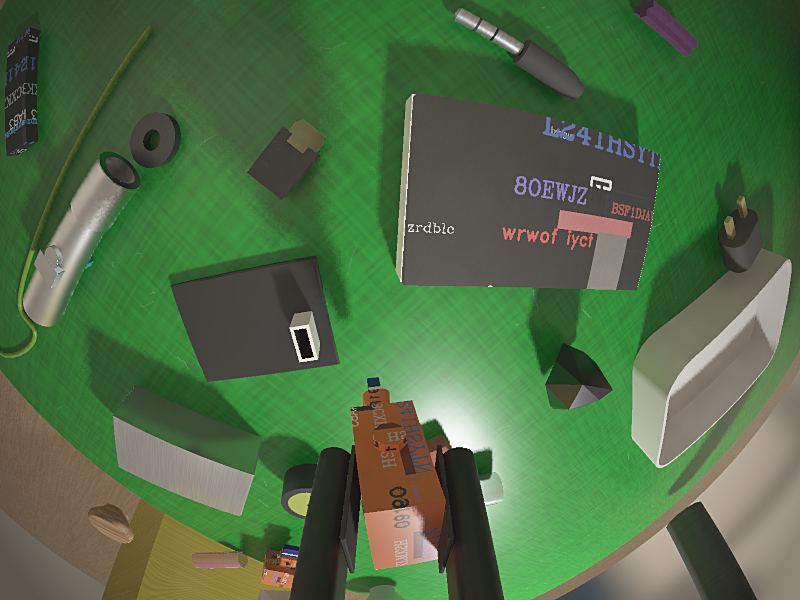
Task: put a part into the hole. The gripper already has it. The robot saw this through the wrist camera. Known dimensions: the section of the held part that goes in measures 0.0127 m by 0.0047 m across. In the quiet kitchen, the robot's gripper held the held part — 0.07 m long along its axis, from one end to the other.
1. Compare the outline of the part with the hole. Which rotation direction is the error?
Clockwise
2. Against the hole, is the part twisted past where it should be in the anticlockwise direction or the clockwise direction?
clockwise
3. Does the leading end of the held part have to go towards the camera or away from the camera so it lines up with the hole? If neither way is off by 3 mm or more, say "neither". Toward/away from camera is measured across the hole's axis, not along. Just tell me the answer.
Towards
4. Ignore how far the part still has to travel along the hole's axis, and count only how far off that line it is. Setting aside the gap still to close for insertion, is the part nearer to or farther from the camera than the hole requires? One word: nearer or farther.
farther
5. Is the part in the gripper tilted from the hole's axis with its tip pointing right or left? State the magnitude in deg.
Left, 2°
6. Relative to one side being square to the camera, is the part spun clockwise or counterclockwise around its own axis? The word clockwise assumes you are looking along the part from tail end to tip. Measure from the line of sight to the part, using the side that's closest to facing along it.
Clockwise
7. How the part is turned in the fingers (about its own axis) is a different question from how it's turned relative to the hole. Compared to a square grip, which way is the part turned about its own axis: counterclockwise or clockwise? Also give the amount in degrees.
Counterclockwise, 2°
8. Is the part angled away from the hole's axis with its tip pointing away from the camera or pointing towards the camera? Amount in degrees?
Away, 1°
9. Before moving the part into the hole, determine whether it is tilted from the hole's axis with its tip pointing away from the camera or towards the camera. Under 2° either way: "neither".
neither
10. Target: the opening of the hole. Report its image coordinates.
(303, 344)
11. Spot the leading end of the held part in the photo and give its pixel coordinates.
(373, 388)
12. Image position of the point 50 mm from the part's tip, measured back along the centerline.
(393, 484)
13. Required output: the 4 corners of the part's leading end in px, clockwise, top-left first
(367, 378), (377, 377), (379, 398), (369, 400)
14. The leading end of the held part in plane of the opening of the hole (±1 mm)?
No
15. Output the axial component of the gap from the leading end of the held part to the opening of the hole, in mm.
3.5 mm
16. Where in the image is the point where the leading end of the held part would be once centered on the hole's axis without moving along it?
(302, 348)
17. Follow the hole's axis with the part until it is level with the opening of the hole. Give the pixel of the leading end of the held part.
(372, 383)
